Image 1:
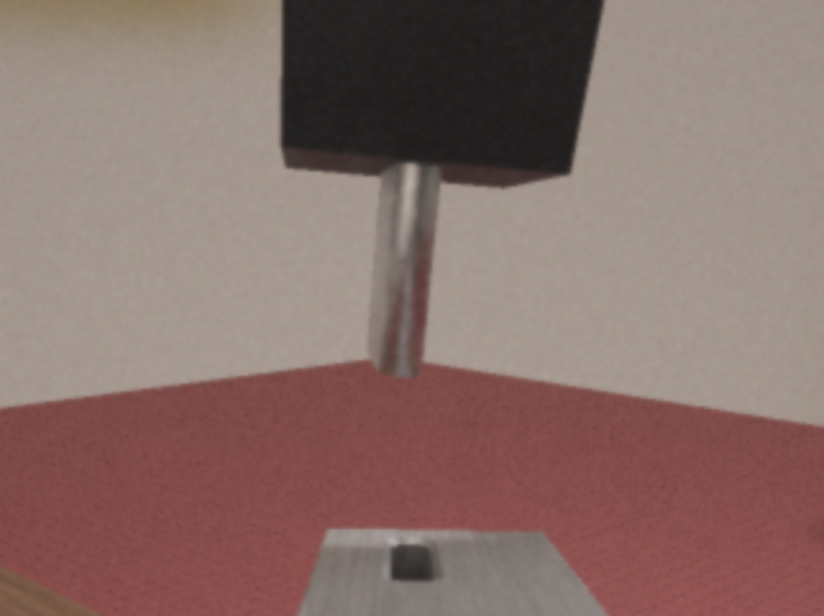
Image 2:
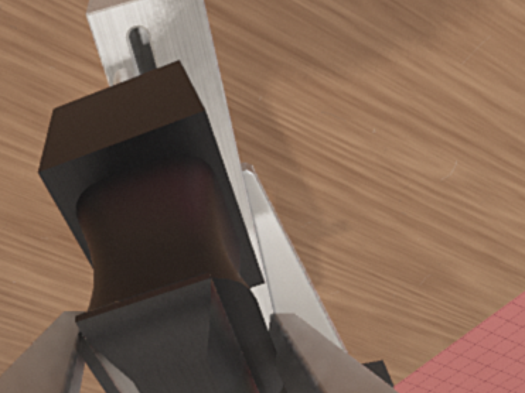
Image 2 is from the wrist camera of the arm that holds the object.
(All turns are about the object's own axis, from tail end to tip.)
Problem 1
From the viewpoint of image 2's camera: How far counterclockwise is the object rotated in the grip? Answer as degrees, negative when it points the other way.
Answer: 20.9
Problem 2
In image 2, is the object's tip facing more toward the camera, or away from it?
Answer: Away
